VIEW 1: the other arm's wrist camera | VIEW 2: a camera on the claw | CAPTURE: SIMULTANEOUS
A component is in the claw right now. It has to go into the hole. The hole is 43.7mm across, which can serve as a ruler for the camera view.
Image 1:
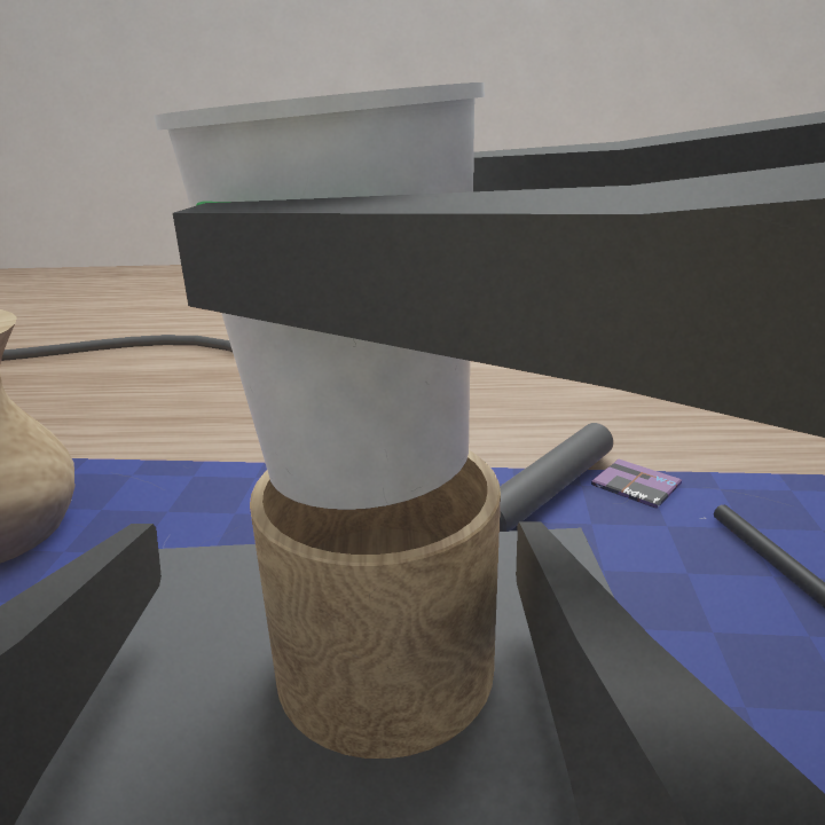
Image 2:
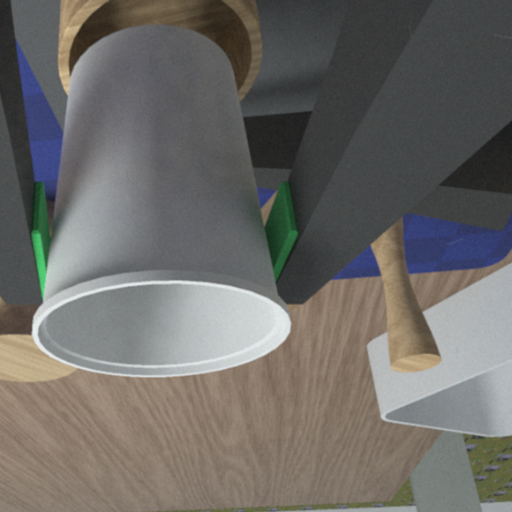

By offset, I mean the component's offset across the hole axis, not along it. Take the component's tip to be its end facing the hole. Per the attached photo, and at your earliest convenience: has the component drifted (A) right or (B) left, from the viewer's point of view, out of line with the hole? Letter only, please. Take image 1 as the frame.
B

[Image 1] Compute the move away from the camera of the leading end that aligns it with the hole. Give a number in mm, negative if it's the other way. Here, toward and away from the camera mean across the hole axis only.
-2.5

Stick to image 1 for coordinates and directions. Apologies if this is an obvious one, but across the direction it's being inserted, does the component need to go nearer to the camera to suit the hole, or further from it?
nearer

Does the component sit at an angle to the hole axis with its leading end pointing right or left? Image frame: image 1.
right

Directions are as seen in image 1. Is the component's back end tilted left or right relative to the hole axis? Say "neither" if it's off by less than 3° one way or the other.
left

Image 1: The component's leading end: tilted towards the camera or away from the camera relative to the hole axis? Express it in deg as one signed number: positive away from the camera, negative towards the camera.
-1.3
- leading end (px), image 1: (368,454)
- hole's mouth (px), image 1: (375,486)
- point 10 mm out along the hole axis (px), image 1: (373,441)
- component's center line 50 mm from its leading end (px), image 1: (333,188)
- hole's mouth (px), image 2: (159,67)
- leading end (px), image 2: (151,90)
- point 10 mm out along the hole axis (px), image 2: (160,98)
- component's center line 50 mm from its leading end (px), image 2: (157,277)
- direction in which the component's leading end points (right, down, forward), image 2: [0.00, -0.92, 0.40]
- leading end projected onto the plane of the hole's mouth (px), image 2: (150,73)
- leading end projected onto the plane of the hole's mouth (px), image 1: (370,480)

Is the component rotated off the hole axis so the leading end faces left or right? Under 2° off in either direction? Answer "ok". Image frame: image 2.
ok

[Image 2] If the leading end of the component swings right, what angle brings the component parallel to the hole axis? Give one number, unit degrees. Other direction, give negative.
-0.4
